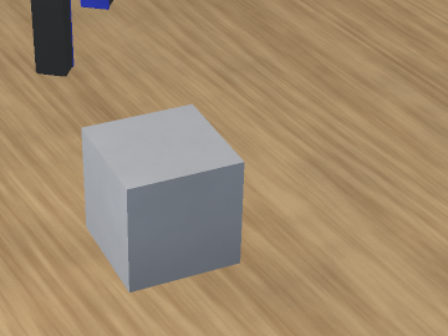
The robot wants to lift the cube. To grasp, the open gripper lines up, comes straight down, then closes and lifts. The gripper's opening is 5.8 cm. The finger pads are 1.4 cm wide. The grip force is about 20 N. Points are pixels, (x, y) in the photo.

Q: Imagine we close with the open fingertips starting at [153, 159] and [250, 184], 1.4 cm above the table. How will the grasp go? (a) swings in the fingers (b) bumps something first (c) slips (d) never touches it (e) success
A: d
